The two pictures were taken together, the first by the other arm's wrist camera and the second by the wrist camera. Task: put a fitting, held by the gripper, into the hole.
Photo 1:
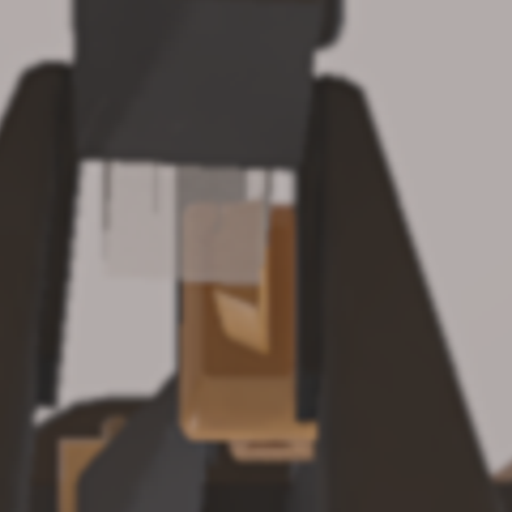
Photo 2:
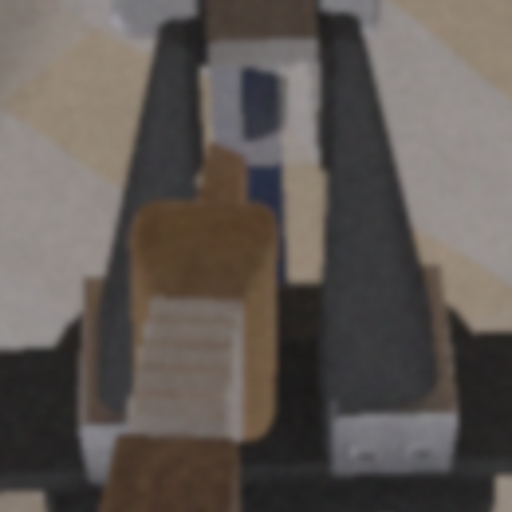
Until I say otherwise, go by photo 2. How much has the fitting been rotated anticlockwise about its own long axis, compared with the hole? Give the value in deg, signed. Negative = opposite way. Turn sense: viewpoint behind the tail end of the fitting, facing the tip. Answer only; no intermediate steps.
-2
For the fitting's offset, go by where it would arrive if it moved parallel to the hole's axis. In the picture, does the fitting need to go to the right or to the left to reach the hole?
It needs to go to the right.
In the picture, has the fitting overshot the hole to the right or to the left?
It has overshot to the left.
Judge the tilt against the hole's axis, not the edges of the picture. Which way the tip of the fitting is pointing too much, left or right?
It points too much to the right.
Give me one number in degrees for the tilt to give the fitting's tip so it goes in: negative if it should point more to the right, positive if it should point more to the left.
+5°
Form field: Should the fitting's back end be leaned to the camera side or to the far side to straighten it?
The back end should be leaned 13° to the far side.
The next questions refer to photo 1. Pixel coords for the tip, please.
[236, 252]
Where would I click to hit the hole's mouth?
[187, 176]
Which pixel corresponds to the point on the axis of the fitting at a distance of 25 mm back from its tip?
[250, 315]
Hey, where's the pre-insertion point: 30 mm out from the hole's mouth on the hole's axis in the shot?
[179, 342]
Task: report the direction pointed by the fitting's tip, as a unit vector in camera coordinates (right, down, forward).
[-0.09, -0.42, -0.90]
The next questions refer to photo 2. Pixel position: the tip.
[227, 180]
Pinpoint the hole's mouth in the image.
[264, 104]
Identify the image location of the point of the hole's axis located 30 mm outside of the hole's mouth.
[274, 300]
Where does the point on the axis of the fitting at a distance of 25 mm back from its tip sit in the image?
[206, 308]
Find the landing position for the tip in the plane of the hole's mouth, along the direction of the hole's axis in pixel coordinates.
[224, 104]
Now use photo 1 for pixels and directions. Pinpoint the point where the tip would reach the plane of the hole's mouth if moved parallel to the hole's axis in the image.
[243, 178]
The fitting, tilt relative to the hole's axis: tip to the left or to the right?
Left
